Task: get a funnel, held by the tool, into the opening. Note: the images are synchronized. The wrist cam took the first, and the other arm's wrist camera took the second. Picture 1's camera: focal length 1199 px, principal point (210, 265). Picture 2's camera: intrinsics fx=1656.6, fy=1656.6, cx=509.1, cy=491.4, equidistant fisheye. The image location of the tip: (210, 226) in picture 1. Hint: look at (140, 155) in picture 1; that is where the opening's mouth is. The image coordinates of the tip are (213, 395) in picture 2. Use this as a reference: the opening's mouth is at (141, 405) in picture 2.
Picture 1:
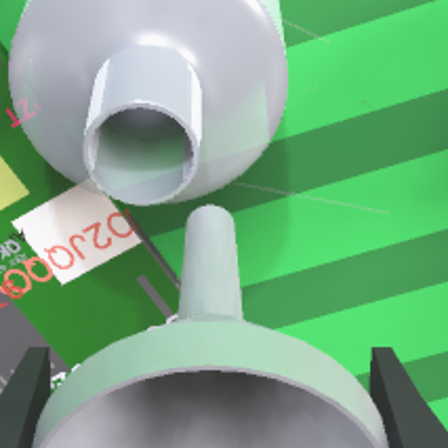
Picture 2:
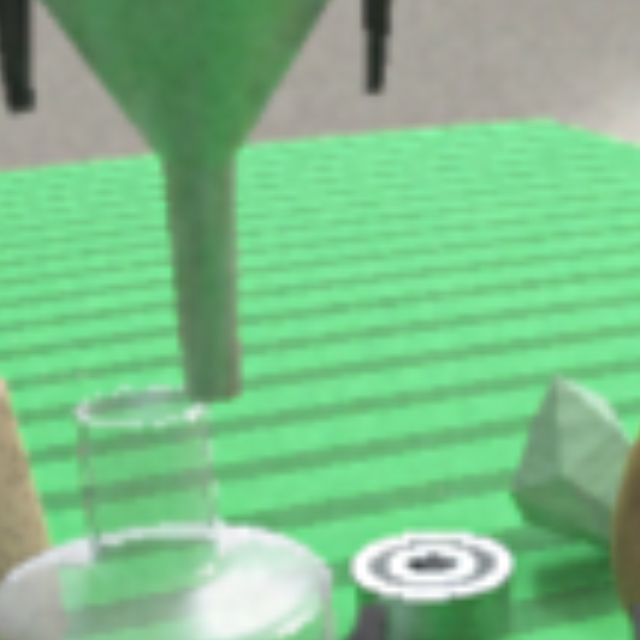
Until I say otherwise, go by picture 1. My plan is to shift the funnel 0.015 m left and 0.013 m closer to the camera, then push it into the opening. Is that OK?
Yes. It's already straight, so go ahead.
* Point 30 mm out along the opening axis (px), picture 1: (132, 233)
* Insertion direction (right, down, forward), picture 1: [0.00, -0.54, 0.84]
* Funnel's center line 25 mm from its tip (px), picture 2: (203, 246)
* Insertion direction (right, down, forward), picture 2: [0.01, 0.94, 0.35]
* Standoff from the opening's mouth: 0.005 m
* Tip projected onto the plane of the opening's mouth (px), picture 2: (215, 425)
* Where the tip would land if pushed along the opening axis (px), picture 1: (210, 213)
